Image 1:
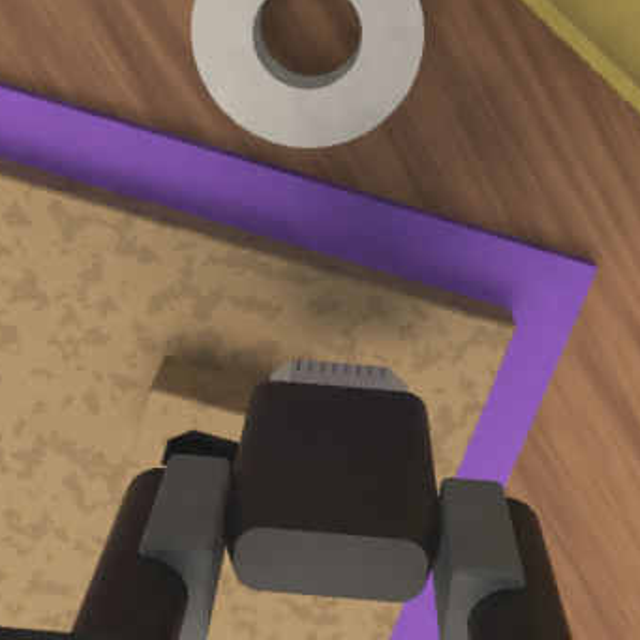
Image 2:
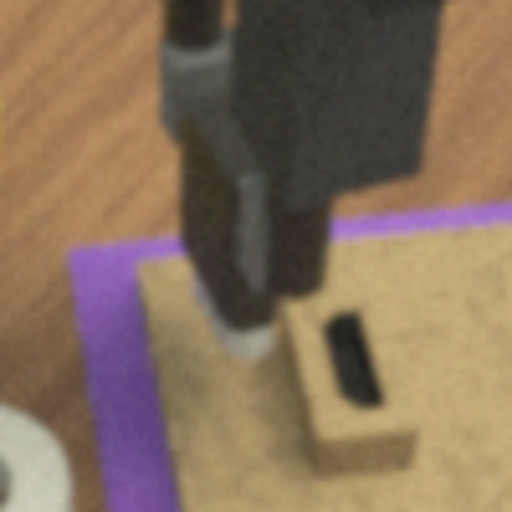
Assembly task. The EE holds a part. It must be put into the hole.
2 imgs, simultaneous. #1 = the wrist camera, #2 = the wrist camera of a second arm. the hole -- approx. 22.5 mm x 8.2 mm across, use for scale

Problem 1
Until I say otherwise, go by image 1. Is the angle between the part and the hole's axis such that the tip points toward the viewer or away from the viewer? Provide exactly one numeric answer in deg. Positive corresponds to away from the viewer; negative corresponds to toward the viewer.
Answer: 0

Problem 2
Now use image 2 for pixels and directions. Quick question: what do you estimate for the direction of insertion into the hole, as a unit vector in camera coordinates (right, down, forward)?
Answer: [0.08, 0.61, 0.79]

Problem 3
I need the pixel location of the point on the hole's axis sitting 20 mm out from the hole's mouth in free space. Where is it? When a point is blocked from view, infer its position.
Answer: [361, 283]

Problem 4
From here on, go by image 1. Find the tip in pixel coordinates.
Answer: [338, 382]

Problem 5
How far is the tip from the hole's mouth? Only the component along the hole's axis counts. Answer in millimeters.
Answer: 1 mm

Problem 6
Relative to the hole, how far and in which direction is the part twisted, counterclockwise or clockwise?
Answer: It's twisted 13° counterclockwise.

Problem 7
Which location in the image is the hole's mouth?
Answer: [232, 462]

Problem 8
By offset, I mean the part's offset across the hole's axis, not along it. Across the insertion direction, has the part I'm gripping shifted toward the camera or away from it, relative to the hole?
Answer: It has shifted toward the camera.

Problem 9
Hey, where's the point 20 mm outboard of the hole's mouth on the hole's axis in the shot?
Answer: [214, 540]

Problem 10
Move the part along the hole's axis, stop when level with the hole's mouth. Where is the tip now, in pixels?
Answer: [339, 379]

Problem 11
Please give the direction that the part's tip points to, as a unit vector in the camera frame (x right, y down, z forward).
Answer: [0.03, -0.30, 0.95]

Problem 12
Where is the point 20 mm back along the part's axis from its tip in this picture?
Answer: [335, 453]

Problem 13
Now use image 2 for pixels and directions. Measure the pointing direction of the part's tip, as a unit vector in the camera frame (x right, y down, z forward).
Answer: [0.08, 0.61, 0.79]

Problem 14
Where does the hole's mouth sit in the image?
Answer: [351, 359]

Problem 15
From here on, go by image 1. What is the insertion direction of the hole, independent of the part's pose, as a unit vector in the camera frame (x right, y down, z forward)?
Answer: [0.03, -0.30, 0.95]

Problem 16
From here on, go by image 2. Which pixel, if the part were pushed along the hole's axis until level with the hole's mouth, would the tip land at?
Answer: [226, 319]

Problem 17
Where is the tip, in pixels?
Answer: [226, 314]

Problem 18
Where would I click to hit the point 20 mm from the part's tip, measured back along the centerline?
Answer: [230, 238]
